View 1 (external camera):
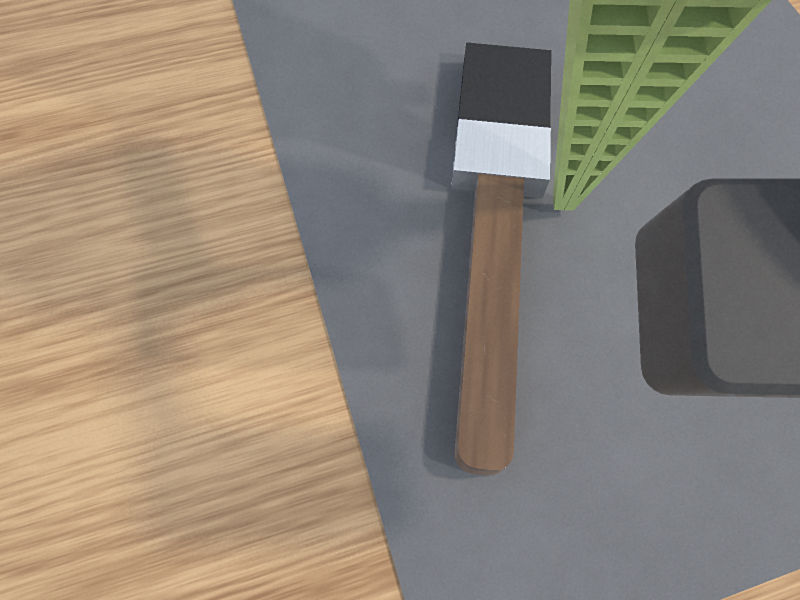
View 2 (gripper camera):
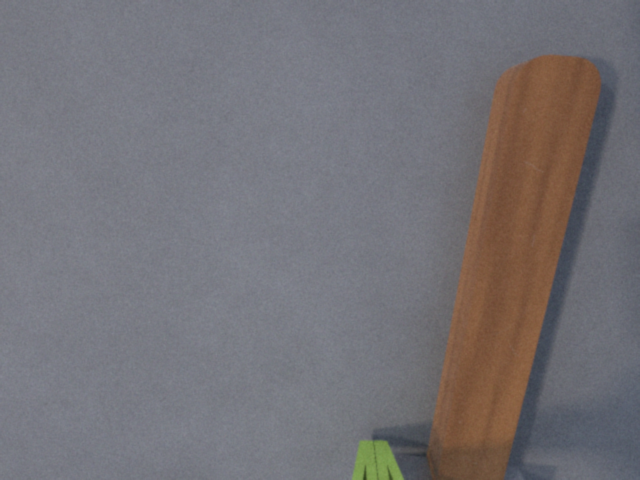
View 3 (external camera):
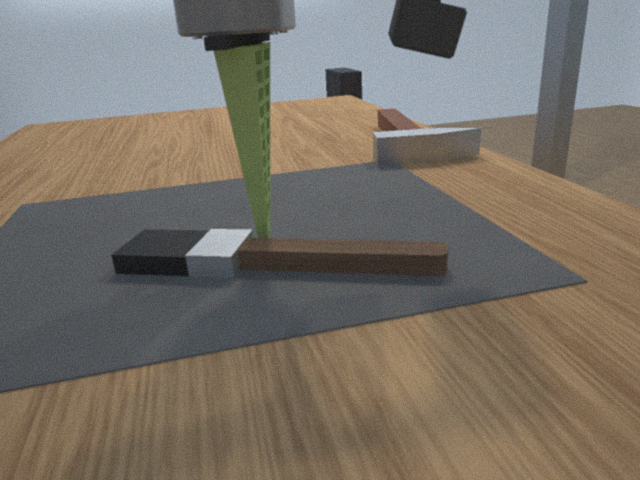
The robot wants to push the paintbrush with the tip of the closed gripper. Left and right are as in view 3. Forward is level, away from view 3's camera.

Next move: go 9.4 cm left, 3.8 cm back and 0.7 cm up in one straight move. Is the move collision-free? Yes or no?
No
